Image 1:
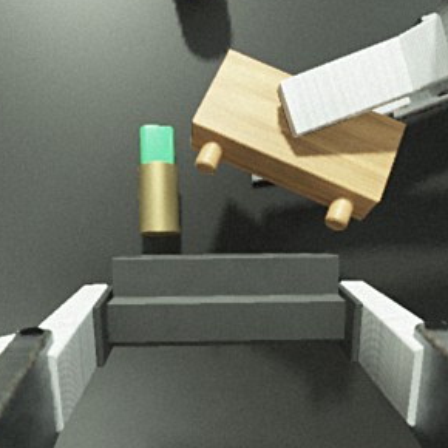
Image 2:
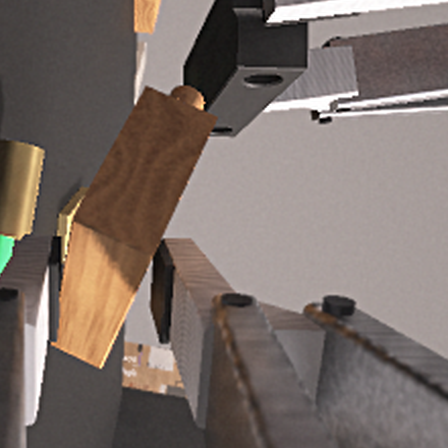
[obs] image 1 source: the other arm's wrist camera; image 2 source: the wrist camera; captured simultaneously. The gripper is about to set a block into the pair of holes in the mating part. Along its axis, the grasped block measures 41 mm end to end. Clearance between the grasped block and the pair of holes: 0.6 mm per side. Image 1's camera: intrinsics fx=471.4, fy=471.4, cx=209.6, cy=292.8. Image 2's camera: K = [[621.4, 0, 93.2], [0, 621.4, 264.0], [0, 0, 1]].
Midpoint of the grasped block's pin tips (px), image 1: (269, 196)
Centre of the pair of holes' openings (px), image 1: (224, 255)
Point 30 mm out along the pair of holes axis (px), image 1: (223, 144)
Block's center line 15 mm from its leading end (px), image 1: (285, 159)
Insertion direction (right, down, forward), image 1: [0.01, 0.99, 0.13]
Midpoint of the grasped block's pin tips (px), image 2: (163, 162)
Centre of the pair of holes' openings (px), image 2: (236, 109)
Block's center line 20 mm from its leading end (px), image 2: (129, 229)
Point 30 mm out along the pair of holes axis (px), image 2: (234, 225)
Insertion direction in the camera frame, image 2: [0.02, -1.00, 0.03]
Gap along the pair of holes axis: 17.4 mm
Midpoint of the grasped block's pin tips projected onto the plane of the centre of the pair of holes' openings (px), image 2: (164, 88)
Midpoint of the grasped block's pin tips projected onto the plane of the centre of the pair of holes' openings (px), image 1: (269, 251)
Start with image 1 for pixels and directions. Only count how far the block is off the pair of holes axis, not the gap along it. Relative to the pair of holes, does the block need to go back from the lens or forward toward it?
Forward toward the lens, 22.0 mm.
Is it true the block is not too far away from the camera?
No
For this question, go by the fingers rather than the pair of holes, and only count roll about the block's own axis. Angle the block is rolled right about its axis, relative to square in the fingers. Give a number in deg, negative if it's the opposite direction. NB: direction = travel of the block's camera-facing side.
-6
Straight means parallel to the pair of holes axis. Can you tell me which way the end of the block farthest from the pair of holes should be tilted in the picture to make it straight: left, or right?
Left
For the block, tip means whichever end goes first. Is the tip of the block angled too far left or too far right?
Too far left
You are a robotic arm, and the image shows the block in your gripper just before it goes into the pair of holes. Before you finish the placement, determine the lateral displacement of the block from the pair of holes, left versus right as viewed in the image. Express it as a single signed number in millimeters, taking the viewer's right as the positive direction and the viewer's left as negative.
+13.4 mm
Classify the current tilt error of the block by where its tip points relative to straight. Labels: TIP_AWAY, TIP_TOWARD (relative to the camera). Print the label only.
TIP_TOWARD
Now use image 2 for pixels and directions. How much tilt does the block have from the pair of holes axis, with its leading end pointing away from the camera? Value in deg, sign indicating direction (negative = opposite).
30
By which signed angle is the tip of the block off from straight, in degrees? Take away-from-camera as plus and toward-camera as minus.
+30°
